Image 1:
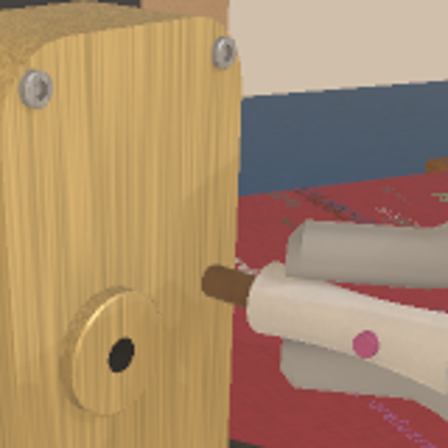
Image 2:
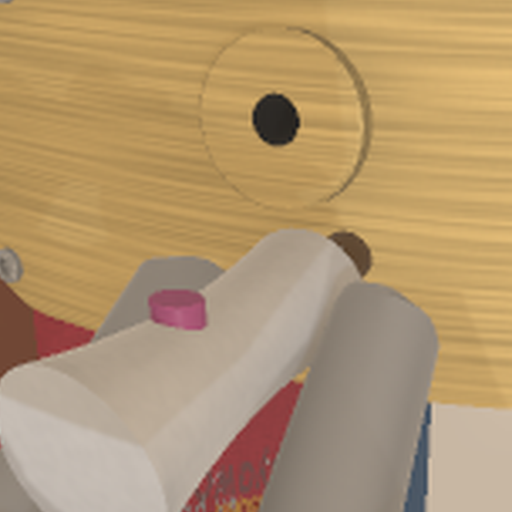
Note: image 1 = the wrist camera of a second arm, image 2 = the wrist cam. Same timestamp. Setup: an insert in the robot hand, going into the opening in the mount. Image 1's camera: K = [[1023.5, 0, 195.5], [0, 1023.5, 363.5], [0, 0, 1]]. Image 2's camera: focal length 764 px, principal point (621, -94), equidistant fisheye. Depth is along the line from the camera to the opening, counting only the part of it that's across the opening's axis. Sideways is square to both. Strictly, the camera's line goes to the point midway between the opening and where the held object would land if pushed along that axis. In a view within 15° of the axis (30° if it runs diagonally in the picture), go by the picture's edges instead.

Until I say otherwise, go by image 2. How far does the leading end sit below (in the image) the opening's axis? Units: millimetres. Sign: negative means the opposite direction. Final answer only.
+14.4
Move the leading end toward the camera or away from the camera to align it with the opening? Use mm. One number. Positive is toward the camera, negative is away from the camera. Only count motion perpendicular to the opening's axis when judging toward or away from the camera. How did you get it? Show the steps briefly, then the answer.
Image 2: leading end at (347, 255), opening at (275, 120)
Image 1: leading end at (211, 279), opening at (121, 355)
Let g be the gap along the axis, d the offset away from image 2's camera, and s the offset downward in image 2
s ≈ 14.4 mm
In image 2 it looks -3.3 mm out along the axis: 0.45 g + 0.87 d - 0.18 s = -3.3
In image 1 it looks 7.7 mm out along the axis: 0.78 g + 0.55 d + 0.3 s = 7.7
Solving: g = 7.7 mm, d = -4.8 mm
Answer: -4.8
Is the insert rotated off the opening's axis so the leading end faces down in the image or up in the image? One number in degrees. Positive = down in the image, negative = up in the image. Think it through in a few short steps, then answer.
Leading end at (347, 255)
30 mm back along its center line: (172, 392)
If it were straight, that would be at (166, 384)
The difference has a component of 9.6 px down in the image
At about 18.18 px/mm, that's 9.6 / 18.18 = 0.5 mm
Its rear end leans asin(0.5 / 30) = 1° that way, so its leading end points up in the image
Answer: -1
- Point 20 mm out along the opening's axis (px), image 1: (229, 399)
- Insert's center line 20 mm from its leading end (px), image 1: (329, 316)
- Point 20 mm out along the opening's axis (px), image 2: (167, 140)
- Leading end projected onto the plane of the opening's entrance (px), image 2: (373, 236)
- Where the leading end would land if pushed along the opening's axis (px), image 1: (171, 266)
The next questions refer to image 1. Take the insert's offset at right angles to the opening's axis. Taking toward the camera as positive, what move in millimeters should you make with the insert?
3.9 mm
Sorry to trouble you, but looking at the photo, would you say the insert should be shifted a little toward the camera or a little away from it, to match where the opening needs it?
toward
